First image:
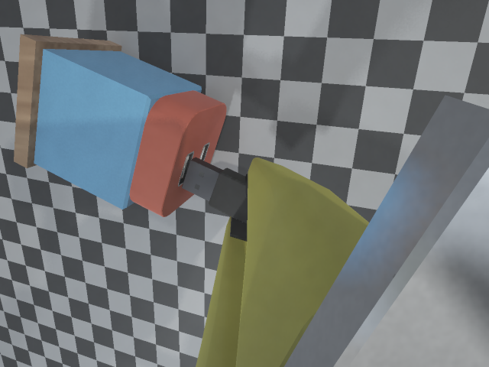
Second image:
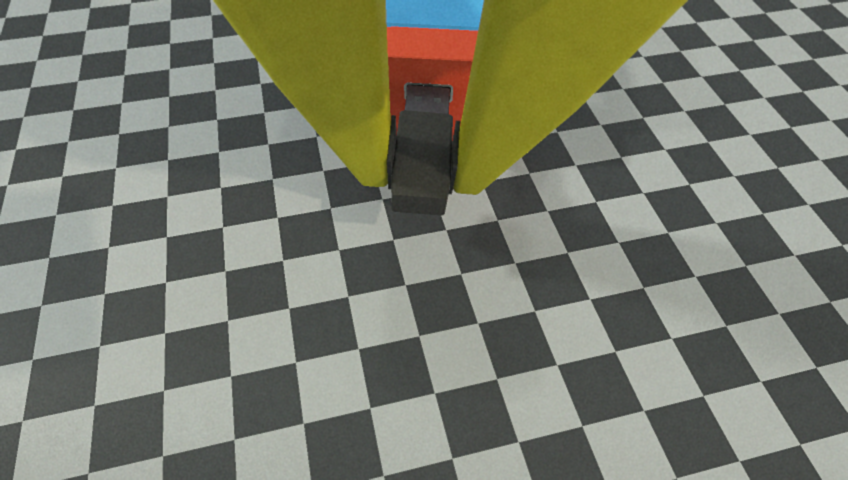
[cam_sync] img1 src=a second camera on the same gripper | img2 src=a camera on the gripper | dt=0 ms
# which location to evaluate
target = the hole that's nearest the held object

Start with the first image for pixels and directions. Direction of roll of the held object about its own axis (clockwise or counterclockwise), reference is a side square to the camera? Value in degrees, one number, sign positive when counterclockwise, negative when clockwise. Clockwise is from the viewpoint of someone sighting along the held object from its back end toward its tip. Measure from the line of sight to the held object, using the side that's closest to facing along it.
+26.0

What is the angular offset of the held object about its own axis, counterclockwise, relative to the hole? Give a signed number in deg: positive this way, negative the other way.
-2.2

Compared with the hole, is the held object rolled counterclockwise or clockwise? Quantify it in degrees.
2.2° clockwise

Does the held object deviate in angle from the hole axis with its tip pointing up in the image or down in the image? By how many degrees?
0.0°
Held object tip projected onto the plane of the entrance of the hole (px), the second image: [428, 88]
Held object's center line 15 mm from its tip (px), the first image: [224, 189]
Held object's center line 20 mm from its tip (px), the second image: [424, 141]
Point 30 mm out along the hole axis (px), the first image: [257, 203]
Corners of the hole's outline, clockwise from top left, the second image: [406, 84], [451, 86], [450, 101], [406, 98]
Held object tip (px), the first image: [188, 172]
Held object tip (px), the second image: [428, 92]
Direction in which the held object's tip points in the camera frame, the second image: [0.06, -0.80, 0.60]

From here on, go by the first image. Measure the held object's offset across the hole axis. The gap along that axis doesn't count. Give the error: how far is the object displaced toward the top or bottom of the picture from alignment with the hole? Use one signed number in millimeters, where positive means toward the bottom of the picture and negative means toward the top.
+1 mm
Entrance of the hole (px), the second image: [428, 92]
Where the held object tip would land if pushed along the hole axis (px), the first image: [183, 170]
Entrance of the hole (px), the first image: [185, 168]
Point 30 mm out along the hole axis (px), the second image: [422, 168]

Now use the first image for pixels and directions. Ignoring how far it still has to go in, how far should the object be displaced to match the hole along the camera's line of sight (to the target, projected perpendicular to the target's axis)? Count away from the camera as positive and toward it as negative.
+1 mm

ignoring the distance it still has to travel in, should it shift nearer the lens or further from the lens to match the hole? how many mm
further from the lens, 1 mm
